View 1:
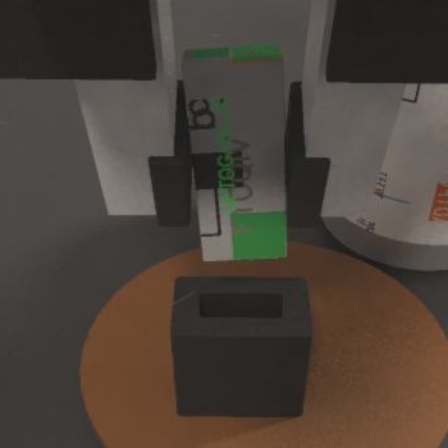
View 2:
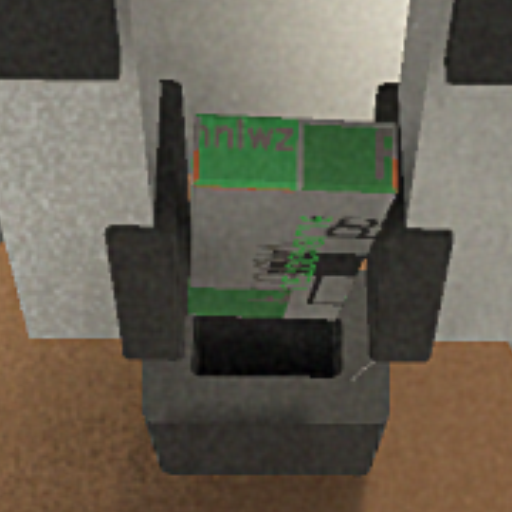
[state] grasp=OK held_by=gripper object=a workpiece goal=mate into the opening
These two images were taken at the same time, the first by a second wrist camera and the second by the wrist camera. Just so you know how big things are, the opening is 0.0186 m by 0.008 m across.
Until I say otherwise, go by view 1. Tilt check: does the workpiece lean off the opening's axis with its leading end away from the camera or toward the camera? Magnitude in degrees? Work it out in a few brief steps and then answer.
If it were straight, the workpiece would be seen about 52° from end-on
It's seen about 57° from end-on
Its upper end leans 57 - 52 = 5° away from the camera, so its leading end points toward the camera
Answer: Toward, 5 degrees

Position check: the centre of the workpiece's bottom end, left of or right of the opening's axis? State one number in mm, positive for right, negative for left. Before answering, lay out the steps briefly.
Leading end at (245, 252), opening at (241, 305)
Gap along the axis ≈ 15.1 mm
Pushed straight in, it lands at (243, 308)
Its miss has a component of 2.4 px right
Scale that way ≈ 4.58 px/mm
Offset = 2.4 / 4.58 = 0.5 mm
Answer: 0.5

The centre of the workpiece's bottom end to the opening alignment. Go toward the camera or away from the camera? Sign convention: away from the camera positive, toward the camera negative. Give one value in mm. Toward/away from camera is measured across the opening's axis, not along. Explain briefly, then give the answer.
View 1: leading end at (245, 252), opening at (241, 305)
View 2: leading end at (262, 291), opening at (266, 345)
Let g be the gap along the axis, d the offset away from view 1's camera, and s the offset to the right in view 1
s ≈ 0.5 mm
In view 1 it looks 10.6 mm out along the axis: 0.74 g + 0.67 d = 10.6
In view 2 it looks 5.9 mm out along the axis: 0.33 g - 0.94 d + 0.02 s = 5.9
Solving: g = 15.2 mm, d = -0.9 mm
Answer: 0.9

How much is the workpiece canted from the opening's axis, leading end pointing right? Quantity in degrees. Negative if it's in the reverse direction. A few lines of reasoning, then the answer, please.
Leading end at (245, 252)
30 mm back along its center line: (235, 105)
If it were straight, that would be at (248, 111)
The difference has a component of 12.9 px left
At about 5.83 px/mm, that's 12.9 / 5.83 = 2.2 mm
Its upper end leans asin(2.2 / 30) = 4° that way, so its leading end points right
Answer: 4
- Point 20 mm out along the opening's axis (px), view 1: (242, 229)
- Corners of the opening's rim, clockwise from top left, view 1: (199, 292), (283, 293), (284, 317), (198, 317)
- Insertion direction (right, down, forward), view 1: [-0.02, 0.70, 0.72]
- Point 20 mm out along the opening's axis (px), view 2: (267, 283)
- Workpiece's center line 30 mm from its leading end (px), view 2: (286, 192)
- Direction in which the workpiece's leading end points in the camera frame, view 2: [-0.09, 0.06, 0.99]
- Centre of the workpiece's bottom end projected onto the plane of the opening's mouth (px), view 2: (262, 337)

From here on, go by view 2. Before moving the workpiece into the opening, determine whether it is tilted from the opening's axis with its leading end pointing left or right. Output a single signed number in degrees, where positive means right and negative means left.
-4
